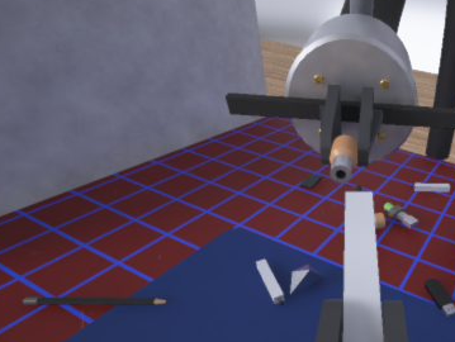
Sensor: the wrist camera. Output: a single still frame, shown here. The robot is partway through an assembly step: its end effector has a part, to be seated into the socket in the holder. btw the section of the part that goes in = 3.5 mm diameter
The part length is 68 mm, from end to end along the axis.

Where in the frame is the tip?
x=358, y=188
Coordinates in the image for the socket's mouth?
x=340, y=174
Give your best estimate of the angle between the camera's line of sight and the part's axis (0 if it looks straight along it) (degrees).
39°
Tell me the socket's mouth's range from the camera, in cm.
13.0 cm
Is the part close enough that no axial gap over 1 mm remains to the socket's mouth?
no
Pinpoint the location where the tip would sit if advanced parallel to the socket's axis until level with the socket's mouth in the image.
x=359, y=180
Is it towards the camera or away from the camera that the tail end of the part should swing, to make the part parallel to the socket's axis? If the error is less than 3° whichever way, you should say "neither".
neither
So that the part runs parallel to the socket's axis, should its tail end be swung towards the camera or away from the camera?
towards
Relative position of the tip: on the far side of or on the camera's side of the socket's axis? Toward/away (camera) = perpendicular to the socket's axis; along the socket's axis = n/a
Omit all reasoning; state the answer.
far side
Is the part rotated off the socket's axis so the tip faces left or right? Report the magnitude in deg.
left, 5°
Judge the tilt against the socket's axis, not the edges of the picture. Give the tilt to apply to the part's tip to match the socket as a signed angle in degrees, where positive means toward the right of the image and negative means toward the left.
+5°
